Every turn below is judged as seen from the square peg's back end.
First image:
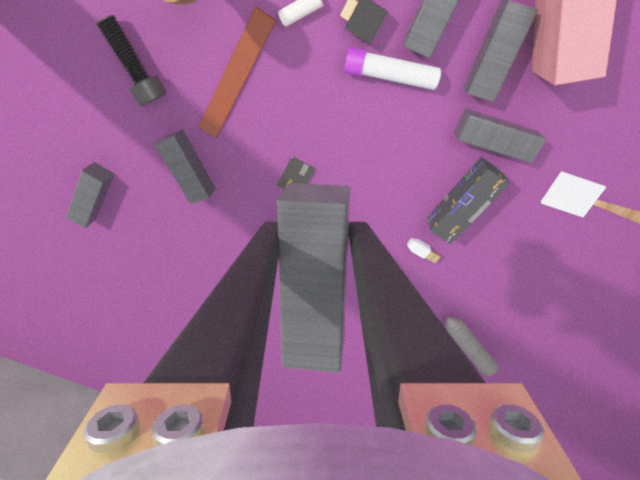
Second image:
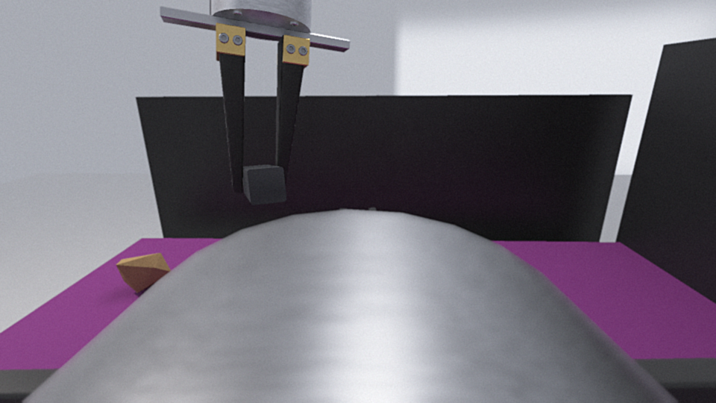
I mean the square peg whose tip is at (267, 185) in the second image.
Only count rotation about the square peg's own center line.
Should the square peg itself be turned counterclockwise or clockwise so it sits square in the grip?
Counterclockwise
